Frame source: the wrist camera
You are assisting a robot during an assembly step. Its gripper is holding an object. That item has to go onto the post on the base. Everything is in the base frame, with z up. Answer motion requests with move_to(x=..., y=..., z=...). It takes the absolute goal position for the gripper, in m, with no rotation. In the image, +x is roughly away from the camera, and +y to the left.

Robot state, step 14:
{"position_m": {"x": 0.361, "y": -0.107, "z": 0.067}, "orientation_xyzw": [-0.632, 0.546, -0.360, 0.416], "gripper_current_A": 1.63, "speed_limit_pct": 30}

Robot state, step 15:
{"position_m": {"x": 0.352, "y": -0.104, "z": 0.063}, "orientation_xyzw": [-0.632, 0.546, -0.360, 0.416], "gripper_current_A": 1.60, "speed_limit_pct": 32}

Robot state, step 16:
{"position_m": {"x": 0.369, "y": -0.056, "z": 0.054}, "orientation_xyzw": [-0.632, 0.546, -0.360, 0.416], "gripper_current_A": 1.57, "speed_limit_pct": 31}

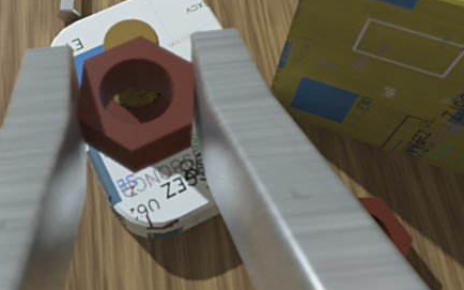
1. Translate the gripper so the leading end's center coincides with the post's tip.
move_to(x=0.389, y=-0.053, z=0.047)

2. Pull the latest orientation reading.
[-0.632, 0.546, -0.360, 0.416]

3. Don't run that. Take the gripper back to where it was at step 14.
move_to(x=0.361, y=-0.107, z=0.067)
